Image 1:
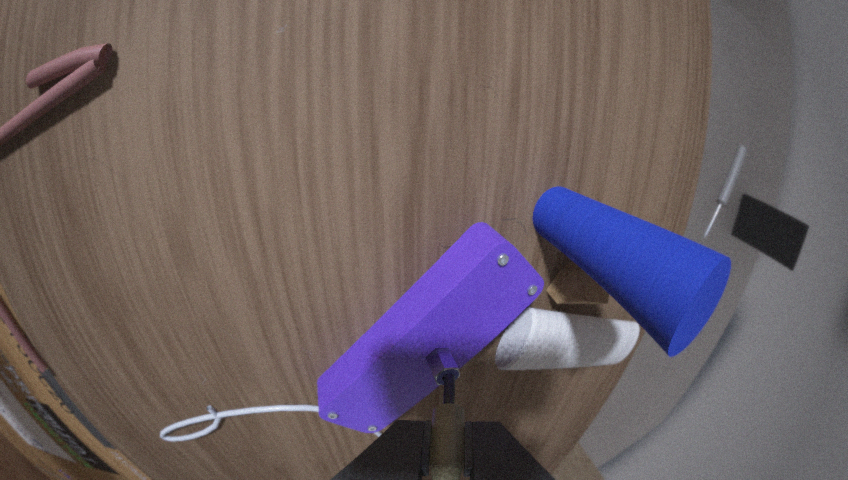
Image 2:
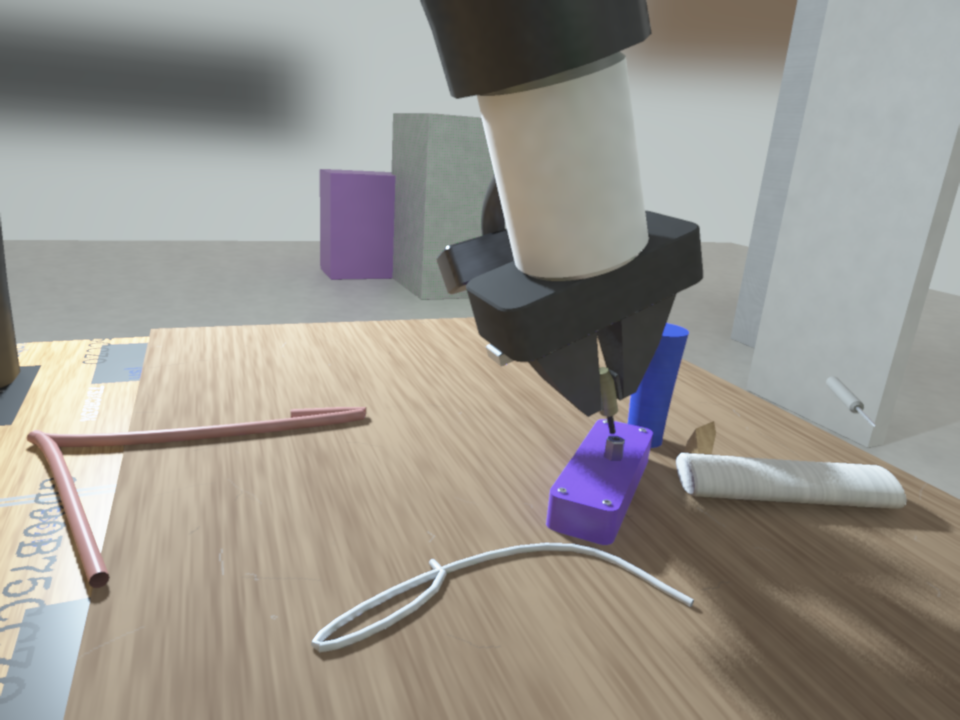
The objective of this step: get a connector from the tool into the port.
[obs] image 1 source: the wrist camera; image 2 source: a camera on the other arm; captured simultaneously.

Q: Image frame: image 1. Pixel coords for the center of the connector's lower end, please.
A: (449, 375)

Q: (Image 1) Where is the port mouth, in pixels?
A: (447, 377)

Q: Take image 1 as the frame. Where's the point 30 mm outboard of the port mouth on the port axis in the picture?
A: (482, 450)

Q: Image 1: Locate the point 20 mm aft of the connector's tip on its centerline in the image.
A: (448, 428)

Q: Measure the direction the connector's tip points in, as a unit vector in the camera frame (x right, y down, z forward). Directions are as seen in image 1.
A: [0.08, -0.47, 0.88]

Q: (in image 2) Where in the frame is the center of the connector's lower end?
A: (612, 433)

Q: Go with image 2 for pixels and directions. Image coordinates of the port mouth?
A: (615, 438)

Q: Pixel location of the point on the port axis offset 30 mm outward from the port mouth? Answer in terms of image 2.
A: (624, 383)

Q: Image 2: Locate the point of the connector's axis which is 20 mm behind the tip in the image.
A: (607, 401)

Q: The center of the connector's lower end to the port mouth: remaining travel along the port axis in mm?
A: 1.8 mm

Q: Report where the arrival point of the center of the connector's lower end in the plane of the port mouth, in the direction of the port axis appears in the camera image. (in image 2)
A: (612, 436)

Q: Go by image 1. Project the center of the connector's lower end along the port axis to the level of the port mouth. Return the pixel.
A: (447, 371)

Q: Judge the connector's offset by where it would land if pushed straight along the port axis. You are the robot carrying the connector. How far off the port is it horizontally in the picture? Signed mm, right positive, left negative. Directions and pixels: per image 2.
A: -1.9 mm

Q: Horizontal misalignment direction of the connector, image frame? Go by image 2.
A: left

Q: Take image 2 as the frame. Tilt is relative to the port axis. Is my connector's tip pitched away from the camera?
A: Yes.

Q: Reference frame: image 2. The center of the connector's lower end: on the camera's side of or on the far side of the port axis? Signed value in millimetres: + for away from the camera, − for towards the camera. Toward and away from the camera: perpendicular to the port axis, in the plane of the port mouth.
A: 2.3

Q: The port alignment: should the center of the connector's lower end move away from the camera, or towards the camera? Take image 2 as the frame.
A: towards

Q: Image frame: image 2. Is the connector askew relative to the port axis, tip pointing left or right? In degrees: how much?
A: 14° right

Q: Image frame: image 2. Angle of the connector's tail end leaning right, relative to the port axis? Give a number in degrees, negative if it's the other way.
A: -14

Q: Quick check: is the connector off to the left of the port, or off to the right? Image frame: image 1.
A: It's off to the right.

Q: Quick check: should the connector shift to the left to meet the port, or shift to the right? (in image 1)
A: It should shift to the left.
